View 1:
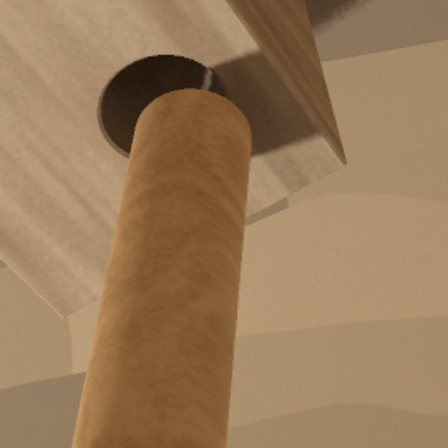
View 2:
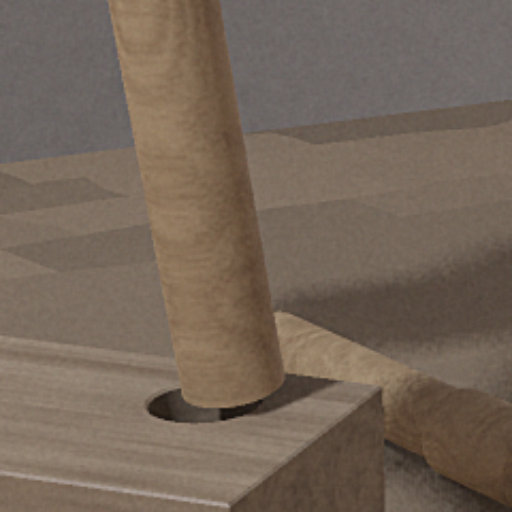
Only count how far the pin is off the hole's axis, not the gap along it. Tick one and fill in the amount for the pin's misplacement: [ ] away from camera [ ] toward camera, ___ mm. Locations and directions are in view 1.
Away from camera, 2 mm
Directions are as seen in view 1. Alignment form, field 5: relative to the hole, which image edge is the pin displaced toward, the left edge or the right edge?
Right edge
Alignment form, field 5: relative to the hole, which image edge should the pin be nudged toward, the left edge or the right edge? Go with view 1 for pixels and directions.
Left edge
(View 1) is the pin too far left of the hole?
no
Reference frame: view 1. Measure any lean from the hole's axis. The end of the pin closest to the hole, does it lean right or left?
It leans right.
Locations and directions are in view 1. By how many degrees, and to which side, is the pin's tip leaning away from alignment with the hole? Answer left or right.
9 degrees, right
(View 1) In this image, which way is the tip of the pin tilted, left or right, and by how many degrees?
Right, 9 degrees
